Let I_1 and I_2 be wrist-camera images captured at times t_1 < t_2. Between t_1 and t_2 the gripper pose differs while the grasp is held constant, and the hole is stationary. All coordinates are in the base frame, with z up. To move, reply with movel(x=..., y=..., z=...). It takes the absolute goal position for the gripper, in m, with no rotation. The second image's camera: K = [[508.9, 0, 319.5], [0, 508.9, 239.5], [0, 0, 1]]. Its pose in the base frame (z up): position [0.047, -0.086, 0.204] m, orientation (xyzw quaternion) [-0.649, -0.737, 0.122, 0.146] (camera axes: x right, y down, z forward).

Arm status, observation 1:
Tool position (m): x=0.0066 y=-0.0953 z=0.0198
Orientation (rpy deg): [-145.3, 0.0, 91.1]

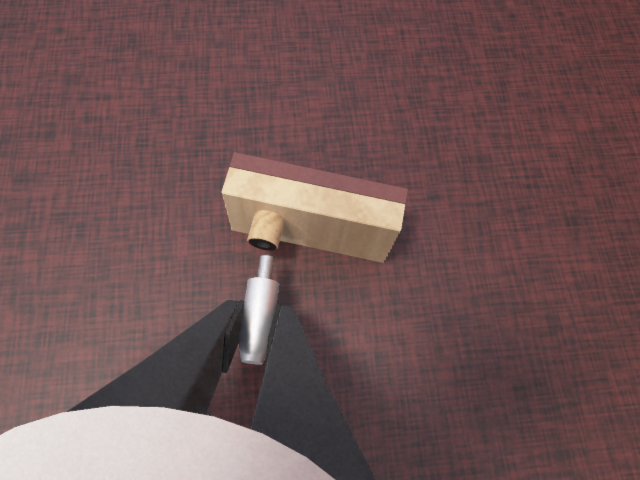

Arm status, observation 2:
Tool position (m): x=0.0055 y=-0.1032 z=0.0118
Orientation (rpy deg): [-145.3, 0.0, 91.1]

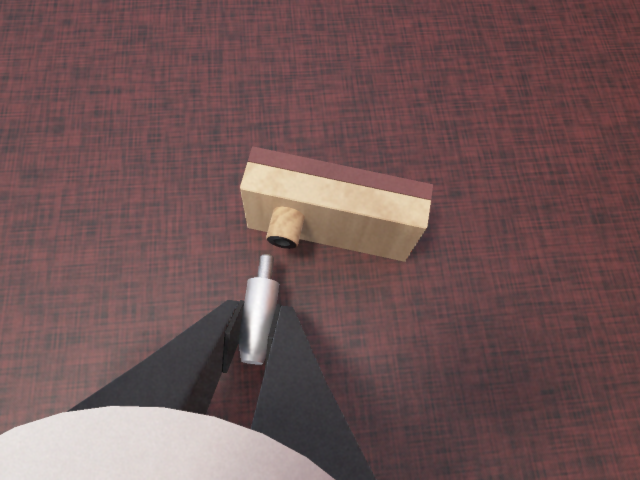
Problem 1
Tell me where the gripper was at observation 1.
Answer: x=0.0066 y=-0.0953 z=0.0198
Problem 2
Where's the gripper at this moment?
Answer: x=0.0055 y=-0.1032 z=0.0118
